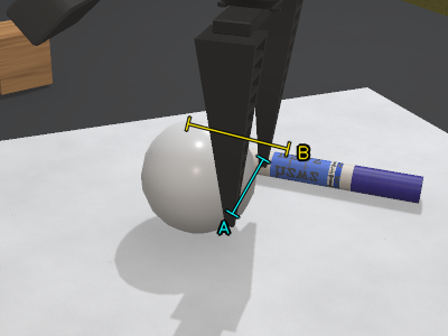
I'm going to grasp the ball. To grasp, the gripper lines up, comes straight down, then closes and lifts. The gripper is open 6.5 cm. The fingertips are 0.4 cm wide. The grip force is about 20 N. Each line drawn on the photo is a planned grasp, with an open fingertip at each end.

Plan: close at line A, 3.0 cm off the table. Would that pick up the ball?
No
